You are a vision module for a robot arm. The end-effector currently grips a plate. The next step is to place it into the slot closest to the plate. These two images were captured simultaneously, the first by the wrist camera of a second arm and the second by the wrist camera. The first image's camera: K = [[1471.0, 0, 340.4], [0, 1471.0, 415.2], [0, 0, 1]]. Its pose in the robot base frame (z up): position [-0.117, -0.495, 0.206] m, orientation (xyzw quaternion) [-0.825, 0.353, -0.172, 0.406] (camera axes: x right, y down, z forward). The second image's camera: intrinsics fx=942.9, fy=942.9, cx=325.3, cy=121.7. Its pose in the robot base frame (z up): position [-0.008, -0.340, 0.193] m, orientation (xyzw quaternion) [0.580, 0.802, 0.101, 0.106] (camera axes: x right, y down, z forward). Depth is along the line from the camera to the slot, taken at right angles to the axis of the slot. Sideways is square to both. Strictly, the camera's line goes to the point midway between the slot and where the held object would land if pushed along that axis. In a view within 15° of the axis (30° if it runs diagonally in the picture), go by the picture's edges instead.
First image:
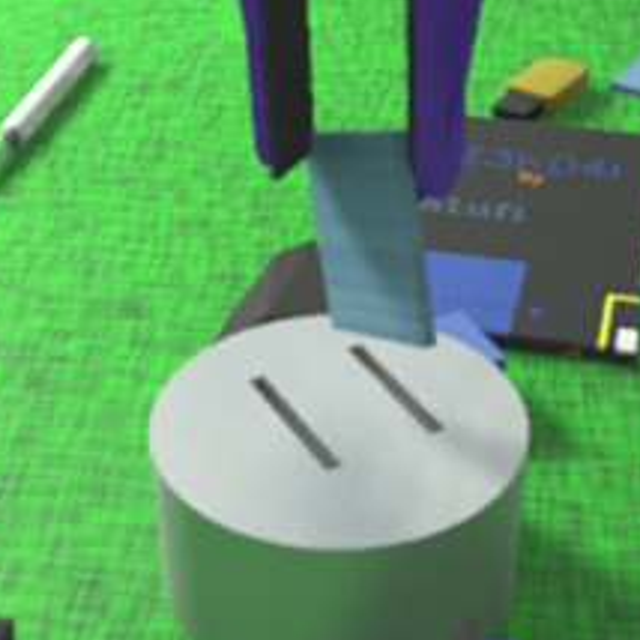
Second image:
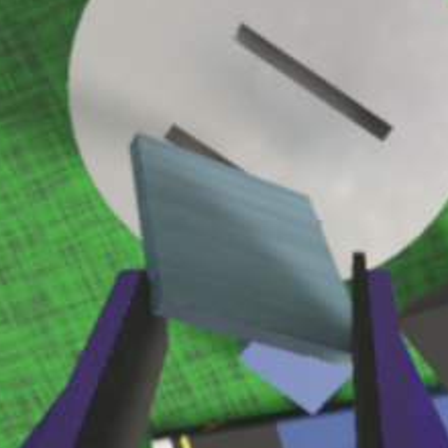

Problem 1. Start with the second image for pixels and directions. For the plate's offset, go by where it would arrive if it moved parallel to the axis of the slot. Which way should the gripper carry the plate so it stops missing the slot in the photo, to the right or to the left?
It should carry it to the right.

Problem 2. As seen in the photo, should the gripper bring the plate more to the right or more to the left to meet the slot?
It should bring it more to the right.

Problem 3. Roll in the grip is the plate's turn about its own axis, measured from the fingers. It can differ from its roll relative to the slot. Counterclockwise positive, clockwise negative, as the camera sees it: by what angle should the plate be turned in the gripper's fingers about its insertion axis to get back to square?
33°

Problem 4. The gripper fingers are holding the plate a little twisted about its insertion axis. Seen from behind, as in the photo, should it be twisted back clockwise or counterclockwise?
Counterclockwise

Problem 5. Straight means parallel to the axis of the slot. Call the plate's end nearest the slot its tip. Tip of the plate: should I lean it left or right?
Right.

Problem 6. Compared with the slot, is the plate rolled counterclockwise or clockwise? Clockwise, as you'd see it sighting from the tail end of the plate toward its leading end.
Counterclockwise

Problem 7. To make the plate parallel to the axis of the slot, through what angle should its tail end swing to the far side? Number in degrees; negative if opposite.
-7

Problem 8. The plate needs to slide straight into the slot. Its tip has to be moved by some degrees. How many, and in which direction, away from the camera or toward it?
7 degrees, away from the camera.

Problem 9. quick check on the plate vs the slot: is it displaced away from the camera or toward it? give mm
toward the camera, 7 mm

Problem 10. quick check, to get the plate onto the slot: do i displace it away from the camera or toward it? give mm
away from the camera, 7 mm
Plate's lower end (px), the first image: (382, 337)
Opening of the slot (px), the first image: (394, 387)
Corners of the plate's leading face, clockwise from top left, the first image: (332, 329), (345, 325), (437, 345), (424, 349)
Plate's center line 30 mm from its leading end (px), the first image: (358, 172)
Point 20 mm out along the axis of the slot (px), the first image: (396, 299)
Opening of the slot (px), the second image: (243, 180)
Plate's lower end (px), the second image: (222, 171)
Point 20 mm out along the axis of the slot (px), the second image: (225, 224)
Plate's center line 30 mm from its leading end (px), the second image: (257, 298)
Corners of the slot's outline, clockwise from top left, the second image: (173, 123), (322, 222), (311, 236), (163, 138)
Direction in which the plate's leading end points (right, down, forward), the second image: [-0.24, -0.52, 0.82]
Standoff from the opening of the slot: 17 mm
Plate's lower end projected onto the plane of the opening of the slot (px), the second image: (237, 139)
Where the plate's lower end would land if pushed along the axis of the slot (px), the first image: (381, 409)

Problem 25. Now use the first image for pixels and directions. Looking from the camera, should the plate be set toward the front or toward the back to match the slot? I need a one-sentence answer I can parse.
It should be set toward the back.

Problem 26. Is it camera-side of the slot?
Yes.

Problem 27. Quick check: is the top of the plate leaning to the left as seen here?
Yes.

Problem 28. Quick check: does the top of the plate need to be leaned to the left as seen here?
No.
